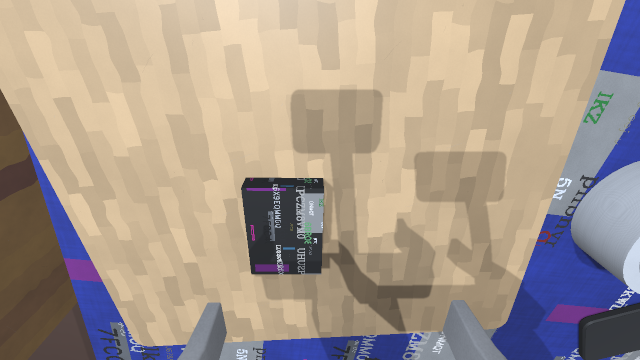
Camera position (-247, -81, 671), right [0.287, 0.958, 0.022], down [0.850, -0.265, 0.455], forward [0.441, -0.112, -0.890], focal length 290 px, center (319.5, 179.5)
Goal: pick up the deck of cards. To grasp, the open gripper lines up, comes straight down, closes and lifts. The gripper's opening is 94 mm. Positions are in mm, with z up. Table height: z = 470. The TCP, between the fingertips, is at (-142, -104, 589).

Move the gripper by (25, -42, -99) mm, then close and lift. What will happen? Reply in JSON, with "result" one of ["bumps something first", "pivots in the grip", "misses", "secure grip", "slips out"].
{"result": "misses"}

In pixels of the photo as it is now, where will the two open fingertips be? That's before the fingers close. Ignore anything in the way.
(222, 238) and (343, 238)

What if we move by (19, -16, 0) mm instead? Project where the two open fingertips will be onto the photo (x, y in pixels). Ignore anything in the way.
(209, 352) and (416, 349)

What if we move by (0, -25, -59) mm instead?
(212, 242) and (365, 241)
